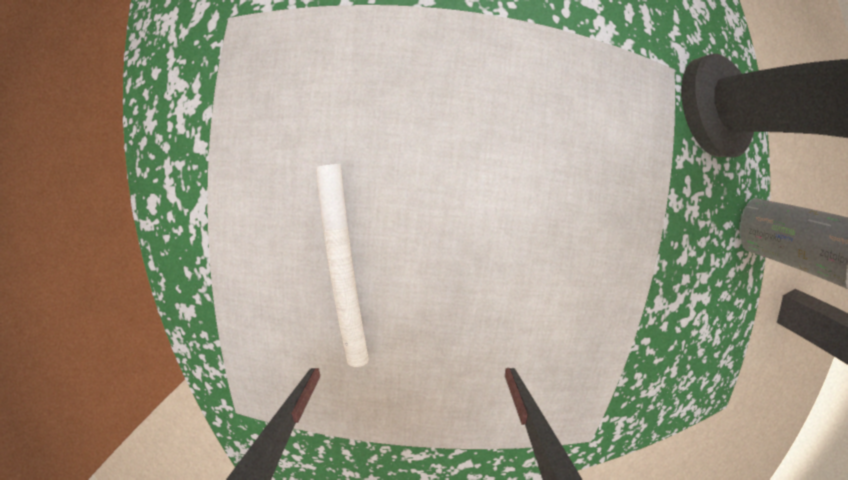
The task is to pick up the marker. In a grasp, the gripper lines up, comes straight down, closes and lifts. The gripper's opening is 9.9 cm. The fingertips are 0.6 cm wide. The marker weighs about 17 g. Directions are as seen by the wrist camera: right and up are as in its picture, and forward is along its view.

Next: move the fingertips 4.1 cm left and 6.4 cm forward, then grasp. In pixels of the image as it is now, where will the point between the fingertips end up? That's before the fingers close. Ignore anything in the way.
(358, 338)

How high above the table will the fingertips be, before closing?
0.7 cm

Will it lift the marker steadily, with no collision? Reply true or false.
true
